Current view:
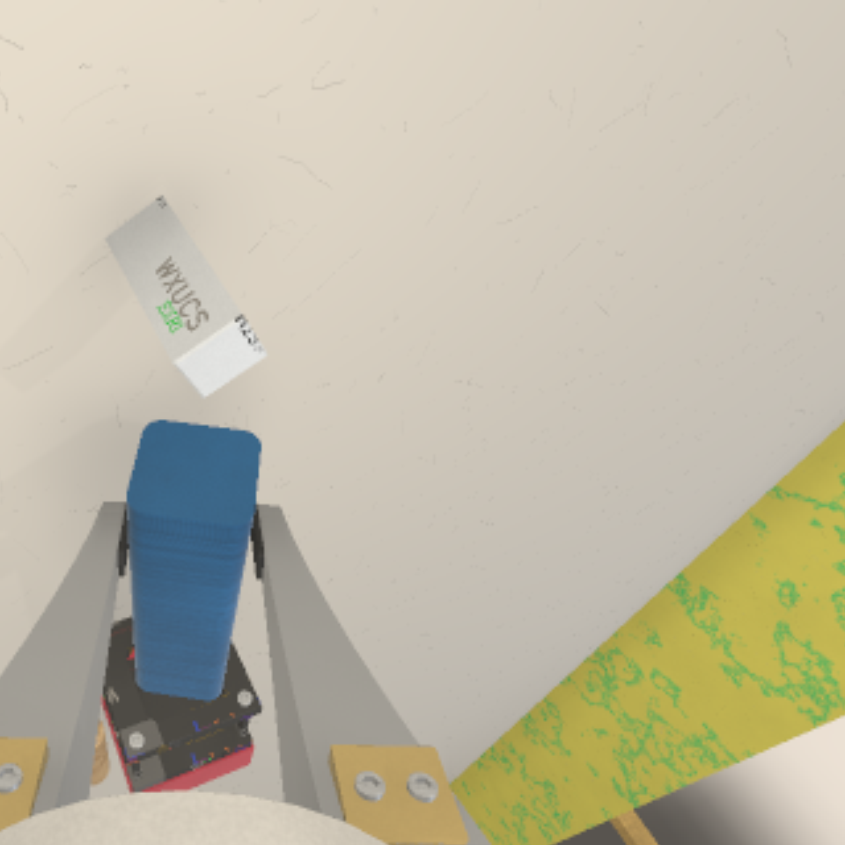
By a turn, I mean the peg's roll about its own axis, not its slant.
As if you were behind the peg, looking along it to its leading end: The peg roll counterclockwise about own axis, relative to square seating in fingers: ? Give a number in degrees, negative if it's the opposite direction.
-7
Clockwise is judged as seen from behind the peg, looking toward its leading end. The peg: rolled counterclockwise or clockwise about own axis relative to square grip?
clockwise
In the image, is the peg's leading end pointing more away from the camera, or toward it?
away
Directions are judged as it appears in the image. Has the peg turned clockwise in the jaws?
yes
